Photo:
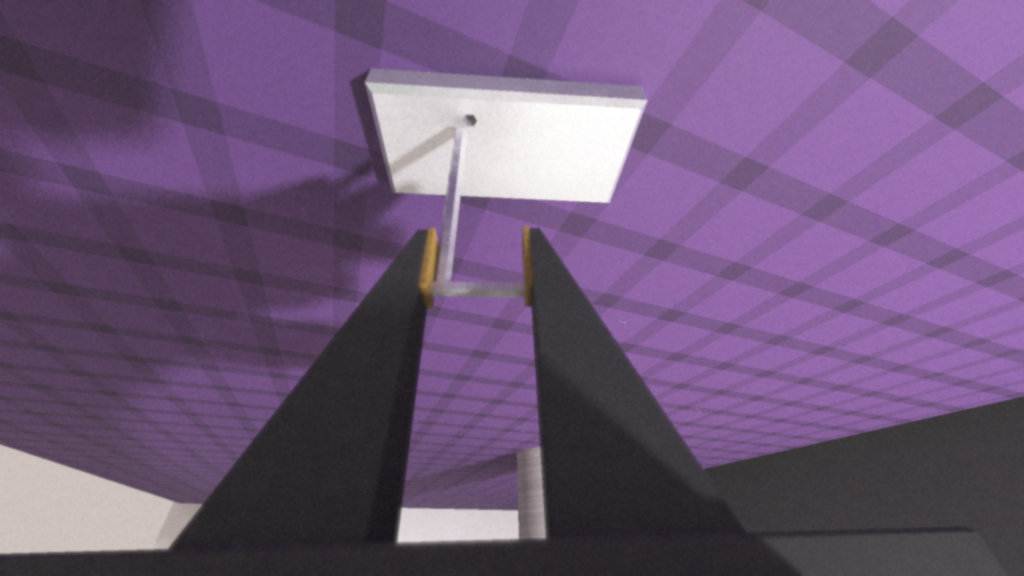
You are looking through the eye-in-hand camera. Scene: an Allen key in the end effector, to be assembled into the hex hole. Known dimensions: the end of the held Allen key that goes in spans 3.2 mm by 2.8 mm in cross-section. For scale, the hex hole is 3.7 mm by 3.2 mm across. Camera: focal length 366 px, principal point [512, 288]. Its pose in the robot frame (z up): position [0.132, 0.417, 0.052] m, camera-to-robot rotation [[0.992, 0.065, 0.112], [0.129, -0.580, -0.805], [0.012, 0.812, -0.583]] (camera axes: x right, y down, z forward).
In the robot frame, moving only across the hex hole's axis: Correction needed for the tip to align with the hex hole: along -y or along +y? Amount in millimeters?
+y, 2 mm
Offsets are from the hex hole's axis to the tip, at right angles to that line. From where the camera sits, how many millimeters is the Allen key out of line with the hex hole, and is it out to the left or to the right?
2 mm, to the left
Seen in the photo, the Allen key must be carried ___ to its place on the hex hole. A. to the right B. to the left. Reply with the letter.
A
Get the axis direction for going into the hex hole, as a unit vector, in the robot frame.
[0.00, 0.00, -1.00]
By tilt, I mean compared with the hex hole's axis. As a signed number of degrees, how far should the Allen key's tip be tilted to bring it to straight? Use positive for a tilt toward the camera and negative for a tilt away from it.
-6°
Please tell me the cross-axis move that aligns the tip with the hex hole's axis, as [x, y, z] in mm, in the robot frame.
[2.0, 1.8, 0.0]
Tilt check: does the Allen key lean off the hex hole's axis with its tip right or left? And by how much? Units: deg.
0 degrees
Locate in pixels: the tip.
[460, 132]
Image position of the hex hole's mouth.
[469, 120]
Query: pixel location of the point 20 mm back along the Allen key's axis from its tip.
[453, 191]
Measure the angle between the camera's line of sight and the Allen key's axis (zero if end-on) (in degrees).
38 degrees
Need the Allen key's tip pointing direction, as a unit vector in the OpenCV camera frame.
[0.01, -0.87, 0.49]
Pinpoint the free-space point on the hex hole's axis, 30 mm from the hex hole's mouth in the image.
[461, 200]
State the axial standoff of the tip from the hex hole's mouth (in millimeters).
3 mm
